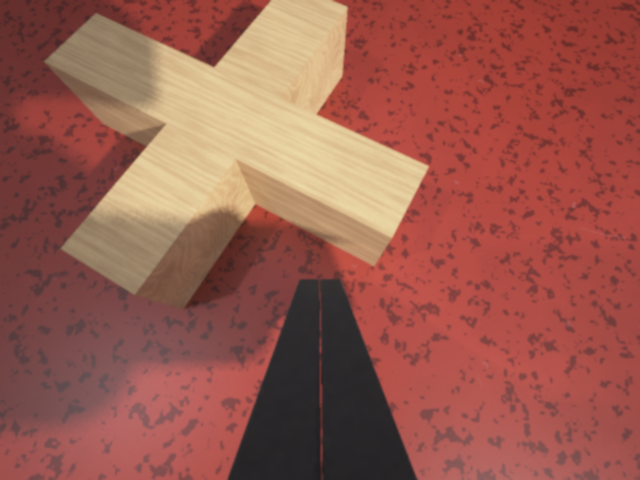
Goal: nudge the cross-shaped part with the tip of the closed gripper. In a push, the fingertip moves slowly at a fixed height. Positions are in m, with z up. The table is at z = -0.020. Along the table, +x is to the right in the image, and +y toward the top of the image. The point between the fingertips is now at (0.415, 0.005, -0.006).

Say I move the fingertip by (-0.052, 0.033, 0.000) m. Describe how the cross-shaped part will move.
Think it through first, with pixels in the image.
The push goes from (320, 298) to (180, 210).
In the image, it goes mostly left.
The center of mass is at (236, 140). Projected to the push's height, it's at (238, 145).
The push's line passes below the center of mass.
Pushing left, below the center of mass, turns it clockwise.
Answer: It slides, and turns clockwise by about 20° (seen from above).

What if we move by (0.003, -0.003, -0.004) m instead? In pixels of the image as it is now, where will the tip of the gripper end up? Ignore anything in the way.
(328, 310)

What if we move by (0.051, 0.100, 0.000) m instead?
(437, 70)

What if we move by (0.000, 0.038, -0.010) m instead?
(320, 209)

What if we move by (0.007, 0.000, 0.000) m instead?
(339, 297)

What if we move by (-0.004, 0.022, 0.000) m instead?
(308, 239)
